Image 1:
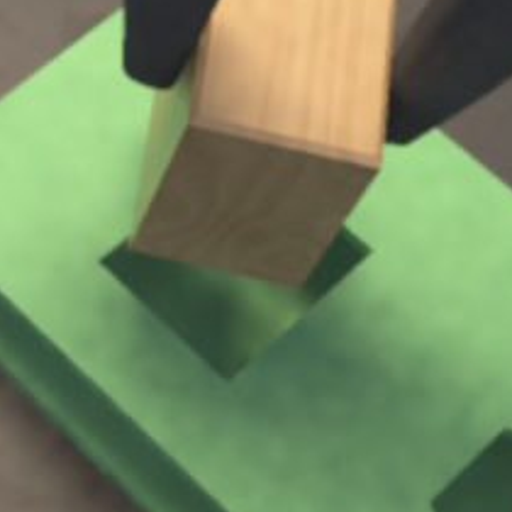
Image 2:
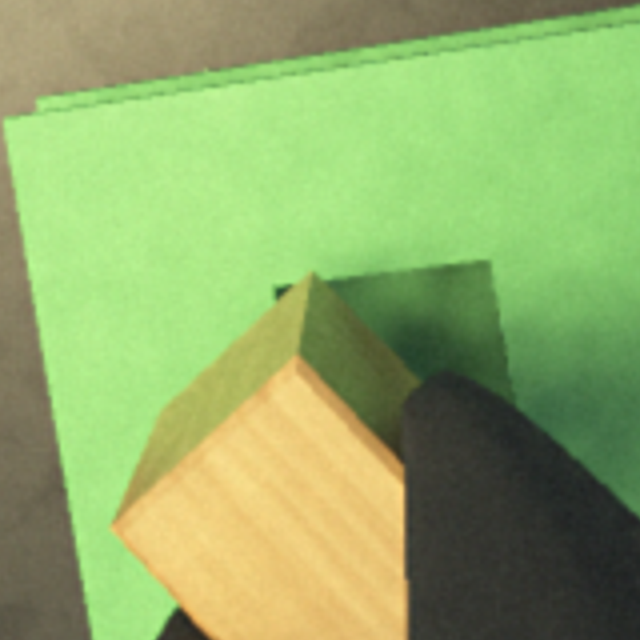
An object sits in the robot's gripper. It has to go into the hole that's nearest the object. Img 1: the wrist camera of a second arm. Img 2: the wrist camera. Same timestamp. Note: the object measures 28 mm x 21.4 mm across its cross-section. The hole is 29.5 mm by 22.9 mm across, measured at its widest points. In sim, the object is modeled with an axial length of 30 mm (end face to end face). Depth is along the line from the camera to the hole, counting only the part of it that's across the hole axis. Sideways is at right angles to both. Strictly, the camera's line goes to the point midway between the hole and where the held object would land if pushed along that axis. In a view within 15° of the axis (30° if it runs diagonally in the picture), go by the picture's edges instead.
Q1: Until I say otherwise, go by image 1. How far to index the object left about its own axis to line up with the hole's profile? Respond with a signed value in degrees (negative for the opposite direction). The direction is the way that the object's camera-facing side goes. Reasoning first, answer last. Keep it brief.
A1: Across its leading end, its midline runs from (148, 162) to (299, 197)
Matched to the hole, that would run from (167, 129) to (281, 230)
So it's rolled about 35° right
Answer: +35

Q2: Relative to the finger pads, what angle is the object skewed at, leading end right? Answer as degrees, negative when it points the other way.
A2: +1

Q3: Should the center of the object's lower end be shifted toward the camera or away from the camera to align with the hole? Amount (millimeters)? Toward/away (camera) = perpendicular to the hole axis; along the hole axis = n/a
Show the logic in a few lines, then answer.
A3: Image 1: leading end at (223, 179), hole at (236, 256)
Image 2: leading end at (335, 441), hole at (403, 410)
Let g be the gap along the axis, d the offset away from image 1's camera, and s the offset to the right in image 1
s ≈ -6.2 mm
In image 1 it looks 7.7 mm out along the axis: 0.55 g + 0.84 d + 0.02 s = 7.7
In image 2 it looks 2.9 mm out along the axis: 0.34 g - 0.86 d - 0.37 s = 2.9
Solving: g = 9.5 mm, d = 3.1 mm
Answer: Toward, 3.1 mm

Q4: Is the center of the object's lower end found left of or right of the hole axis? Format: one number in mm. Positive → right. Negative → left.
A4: -6.2

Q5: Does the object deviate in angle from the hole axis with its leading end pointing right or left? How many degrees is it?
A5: 0 degrees

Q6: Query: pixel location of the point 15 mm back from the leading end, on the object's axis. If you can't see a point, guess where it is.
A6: (259, 113)

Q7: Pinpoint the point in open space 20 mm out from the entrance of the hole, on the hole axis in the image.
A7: (283, 177)

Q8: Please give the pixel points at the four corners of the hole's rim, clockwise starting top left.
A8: (97, 261), (245, 138), (374, 251), (227, 383)

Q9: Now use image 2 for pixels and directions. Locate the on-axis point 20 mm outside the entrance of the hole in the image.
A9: (408, 488)

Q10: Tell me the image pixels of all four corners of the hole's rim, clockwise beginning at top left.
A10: (272, 286), (490, 258), (537, 537), (319, 557)

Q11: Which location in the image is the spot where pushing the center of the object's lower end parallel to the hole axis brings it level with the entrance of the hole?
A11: (337, 407)

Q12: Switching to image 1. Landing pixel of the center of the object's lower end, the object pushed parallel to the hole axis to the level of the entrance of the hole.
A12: (203, 216)
